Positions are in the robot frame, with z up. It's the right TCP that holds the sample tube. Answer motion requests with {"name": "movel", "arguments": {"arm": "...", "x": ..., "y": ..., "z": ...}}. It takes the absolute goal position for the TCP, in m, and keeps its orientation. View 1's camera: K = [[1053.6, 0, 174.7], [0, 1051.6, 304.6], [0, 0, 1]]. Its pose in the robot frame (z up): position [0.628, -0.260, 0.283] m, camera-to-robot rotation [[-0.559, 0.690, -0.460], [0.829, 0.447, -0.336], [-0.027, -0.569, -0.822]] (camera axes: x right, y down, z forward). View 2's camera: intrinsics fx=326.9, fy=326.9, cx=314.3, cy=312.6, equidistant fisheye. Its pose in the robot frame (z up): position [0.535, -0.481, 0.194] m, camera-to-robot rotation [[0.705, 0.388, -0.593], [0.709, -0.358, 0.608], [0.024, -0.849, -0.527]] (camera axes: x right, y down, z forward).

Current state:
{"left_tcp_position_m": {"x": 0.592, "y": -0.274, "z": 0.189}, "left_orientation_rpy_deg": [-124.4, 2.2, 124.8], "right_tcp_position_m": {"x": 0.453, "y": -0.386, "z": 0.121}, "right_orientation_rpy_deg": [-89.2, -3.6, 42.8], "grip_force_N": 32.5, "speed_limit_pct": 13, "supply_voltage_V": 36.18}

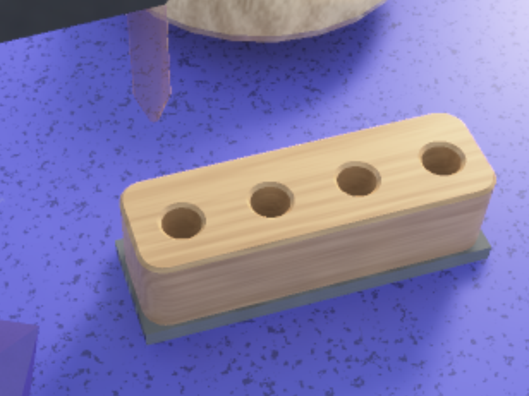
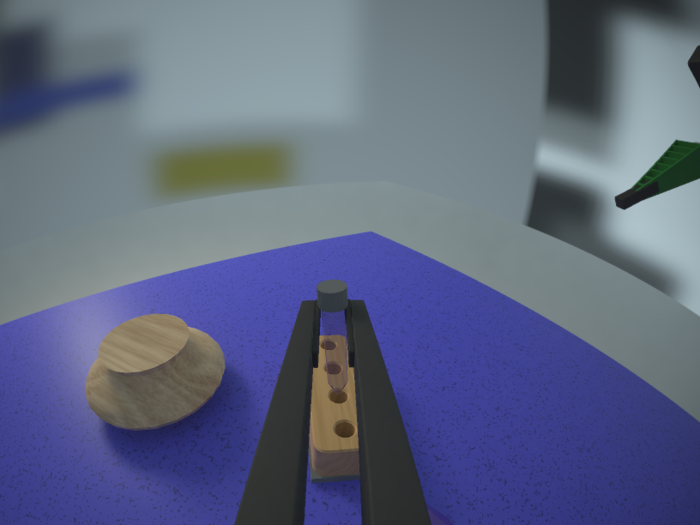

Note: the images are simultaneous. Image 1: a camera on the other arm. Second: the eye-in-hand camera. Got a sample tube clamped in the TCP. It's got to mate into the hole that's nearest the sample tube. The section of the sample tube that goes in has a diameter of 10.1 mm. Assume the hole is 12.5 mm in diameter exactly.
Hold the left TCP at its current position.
{"name": "movel", "arguments": {"arm": "left", "x": 0.592, "y": -0.274, "z": 0.189}}
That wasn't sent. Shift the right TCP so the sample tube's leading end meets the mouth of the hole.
{"name": "movel", "arguments": {"arm": "right", "x": 0.454, "y": -0.377, "z": 0.083}}
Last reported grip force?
32.5 N
